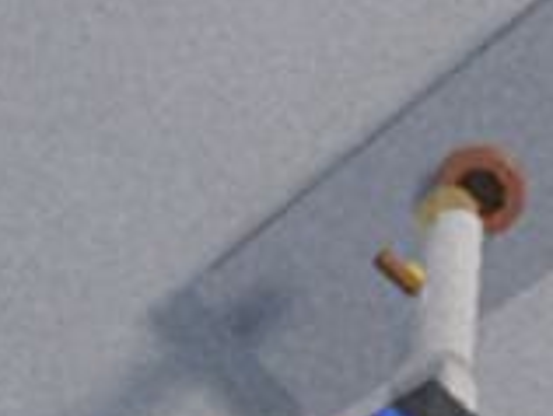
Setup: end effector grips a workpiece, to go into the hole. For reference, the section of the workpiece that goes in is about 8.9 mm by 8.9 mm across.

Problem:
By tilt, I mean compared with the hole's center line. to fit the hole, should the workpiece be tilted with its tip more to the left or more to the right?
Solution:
right

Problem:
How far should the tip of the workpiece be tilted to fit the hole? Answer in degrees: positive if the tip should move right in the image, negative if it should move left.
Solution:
+8°

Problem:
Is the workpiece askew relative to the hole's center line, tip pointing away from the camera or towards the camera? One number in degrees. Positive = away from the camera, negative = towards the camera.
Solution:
-8

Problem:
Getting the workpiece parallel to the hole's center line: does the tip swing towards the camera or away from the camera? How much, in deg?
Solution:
away, 8°

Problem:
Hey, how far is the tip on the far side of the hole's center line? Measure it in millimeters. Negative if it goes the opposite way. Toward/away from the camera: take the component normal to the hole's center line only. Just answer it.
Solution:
-3.9

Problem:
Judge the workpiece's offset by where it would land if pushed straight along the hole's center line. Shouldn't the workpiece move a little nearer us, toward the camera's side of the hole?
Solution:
No

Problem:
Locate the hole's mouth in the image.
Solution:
(478, 194)

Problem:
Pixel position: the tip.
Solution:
(448, 210)

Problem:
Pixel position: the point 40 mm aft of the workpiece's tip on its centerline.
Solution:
(430, 369)

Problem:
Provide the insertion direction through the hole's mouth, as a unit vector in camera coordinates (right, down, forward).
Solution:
[0.20, -0.43, 0.88]

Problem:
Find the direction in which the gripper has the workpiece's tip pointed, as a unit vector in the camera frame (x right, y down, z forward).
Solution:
[0.10, -0.59, 0.80]

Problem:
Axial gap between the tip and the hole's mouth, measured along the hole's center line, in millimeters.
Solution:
20.5 mm

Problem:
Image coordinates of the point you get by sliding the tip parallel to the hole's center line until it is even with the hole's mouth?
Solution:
(466, 167)

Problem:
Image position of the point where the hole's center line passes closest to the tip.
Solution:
(462, 239)
